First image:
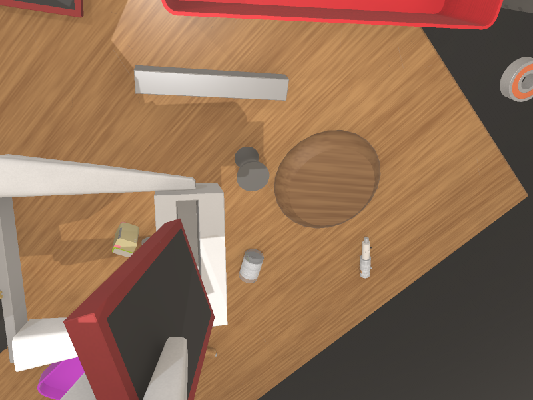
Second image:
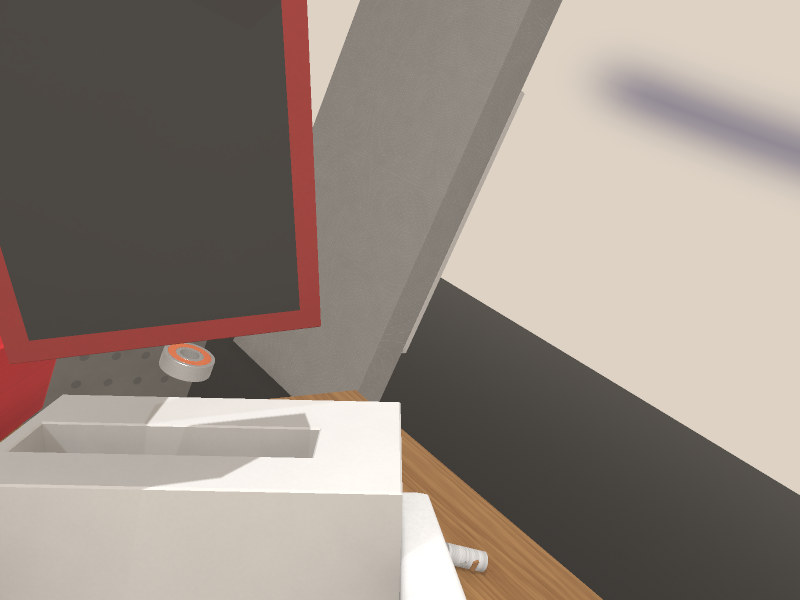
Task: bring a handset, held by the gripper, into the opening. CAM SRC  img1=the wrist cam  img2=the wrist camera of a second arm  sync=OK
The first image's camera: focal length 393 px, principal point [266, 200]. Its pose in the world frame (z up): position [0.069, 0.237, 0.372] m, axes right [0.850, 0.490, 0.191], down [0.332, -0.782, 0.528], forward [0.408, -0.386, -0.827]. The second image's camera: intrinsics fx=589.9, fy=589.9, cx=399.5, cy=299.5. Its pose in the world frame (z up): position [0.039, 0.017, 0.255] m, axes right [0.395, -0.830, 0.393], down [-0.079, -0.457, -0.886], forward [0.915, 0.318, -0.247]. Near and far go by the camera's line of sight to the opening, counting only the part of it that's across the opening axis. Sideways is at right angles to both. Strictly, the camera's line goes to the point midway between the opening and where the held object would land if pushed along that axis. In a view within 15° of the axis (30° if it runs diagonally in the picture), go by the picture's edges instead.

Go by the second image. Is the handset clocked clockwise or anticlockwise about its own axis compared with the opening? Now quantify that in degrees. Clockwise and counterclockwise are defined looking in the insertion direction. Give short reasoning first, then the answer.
Across its tip, its midline runs from [16, 353] to [317, 317]
Matched to the opening, that would run from [33, 331] to [318, 337]
So it's rolled about 16° anticlockwise
Answer: anticlockwise, 16°
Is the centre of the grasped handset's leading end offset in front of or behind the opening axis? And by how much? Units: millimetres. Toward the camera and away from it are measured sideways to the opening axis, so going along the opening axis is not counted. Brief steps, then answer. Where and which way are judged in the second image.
The second image: tip at [176, 334], opening at [171, 438]
The first image: tip at [190, 270], opening at [189, 252]
Let g be the gap along the axis, d the offset away from the second image's camera, and s the offset to the right in the second image
s ≈ 2.8 mm
In the second image it looks 22.2 mm out along the axis: 0.89 g + 0.45 d = 22.2
In the first image it looks -0.3 mm across the axis (right is positive): 0.94 d + 0.33 s = -0.3
Solving: g = 25.6 mm, d = -1.3 mm
Answer: in front, 1.3 mm
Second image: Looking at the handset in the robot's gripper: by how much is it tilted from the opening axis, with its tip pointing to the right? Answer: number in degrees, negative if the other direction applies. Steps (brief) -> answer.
Tip at [176, 334]
50 mm back along its center line: [135, 97]
If it were straight, that would be at [158, 95]
The difference has a component of 22.9 px to the left
At about 5.71 px/mm, that's 22.9 / 5.71 = 4.0 mm
Its back end leans asin(4.0 / 50) = 5° that way, so its tip points to the right
Answer: 5
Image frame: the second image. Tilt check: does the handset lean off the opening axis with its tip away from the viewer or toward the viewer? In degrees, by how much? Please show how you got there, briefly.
If it were straight, the handset would be seen about 72° from end-on
It's seen about 61° from end-on
Its back end leans 72 - 61 = 11° toward the viewer, so its tip points away from the viewer
Answer: away, 11°
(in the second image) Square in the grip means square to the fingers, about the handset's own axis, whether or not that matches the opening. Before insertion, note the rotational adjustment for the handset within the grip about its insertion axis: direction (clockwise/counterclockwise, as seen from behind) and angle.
Clockwise, 16°
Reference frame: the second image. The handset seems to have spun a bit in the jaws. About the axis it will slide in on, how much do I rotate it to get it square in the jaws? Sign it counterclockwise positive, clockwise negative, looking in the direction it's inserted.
-16°
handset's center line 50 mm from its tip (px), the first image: [170, 309]
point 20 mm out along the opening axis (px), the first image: [190, 262]
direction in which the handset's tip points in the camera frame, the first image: [-0.01, -0.18, 0.98]
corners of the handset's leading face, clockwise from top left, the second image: [21, 342], [314, 309], [321, 327], [10, 365]
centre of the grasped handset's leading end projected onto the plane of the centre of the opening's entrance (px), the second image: [184, 439]
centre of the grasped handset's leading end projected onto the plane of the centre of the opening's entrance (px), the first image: [189, 256]
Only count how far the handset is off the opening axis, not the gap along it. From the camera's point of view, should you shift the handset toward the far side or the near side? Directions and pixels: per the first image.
The near side
